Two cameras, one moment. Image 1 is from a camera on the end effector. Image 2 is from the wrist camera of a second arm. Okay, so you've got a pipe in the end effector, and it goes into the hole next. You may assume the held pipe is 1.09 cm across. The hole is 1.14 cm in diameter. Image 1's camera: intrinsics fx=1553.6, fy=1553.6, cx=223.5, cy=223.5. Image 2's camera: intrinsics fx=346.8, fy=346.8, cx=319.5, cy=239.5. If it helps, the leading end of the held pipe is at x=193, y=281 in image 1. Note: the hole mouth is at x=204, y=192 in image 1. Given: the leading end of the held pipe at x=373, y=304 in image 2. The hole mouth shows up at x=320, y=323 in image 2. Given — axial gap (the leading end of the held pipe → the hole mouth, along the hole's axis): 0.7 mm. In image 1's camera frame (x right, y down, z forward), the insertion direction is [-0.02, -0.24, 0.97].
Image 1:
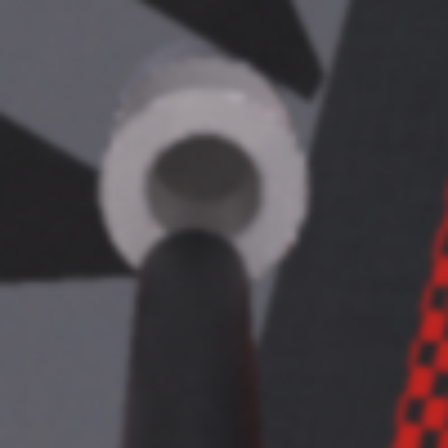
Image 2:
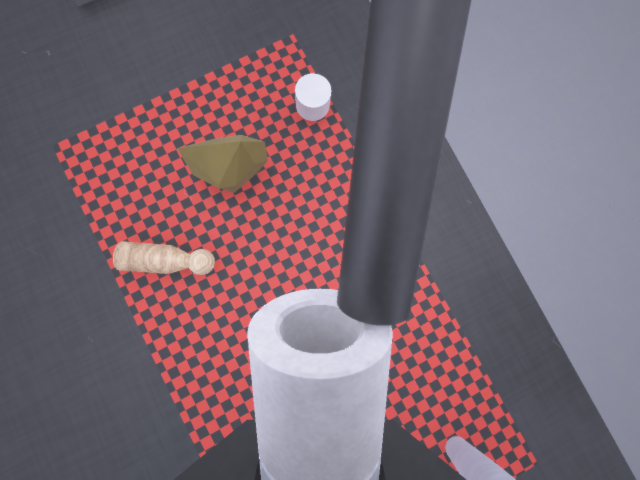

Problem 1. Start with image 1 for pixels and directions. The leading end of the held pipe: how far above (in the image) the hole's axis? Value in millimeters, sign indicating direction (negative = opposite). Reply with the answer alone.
-8.7
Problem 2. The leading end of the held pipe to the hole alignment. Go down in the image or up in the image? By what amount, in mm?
up, 8.7 mm
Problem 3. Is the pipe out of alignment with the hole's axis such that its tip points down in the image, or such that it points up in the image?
up
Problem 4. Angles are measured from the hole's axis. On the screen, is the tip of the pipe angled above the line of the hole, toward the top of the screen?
Yes
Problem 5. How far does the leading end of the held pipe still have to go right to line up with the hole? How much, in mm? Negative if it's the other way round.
1.1
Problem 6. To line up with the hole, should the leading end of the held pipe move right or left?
right
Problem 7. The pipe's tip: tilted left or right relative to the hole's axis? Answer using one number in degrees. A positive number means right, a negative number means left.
0
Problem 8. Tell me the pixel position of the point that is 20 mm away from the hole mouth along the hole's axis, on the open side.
x=206, y=245
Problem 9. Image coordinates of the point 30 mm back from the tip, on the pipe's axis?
x=191, y=420
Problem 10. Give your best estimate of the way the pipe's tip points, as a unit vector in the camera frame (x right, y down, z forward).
[-0.01, -0.33, 0.94]
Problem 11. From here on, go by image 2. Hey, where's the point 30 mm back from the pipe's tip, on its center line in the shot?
x=406, y=86
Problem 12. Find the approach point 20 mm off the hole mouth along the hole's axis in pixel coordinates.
x=320, y=182
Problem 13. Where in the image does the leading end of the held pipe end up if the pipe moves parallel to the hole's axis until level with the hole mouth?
x=372, y=308
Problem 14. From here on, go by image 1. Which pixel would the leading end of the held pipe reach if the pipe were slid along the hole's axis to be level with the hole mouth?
x=193, y=279
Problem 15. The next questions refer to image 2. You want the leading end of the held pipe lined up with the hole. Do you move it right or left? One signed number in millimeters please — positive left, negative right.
7.5
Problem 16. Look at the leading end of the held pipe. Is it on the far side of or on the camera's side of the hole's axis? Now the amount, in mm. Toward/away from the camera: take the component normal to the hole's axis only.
far side, 4.4 mm
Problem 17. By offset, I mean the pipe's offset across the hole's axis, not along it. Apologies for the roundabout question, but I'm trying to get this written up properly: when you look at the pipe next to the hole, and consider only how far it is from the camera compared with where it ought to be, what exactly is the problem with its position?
It's too far from the camera
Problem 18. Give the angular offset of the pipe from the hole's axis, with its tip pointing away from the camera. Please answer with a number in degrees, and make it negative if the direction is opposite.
-3
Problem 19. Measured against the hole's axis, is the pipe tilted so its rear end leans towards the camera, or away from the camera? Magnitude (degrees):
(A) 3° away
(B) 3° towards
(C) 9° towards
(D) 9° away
A
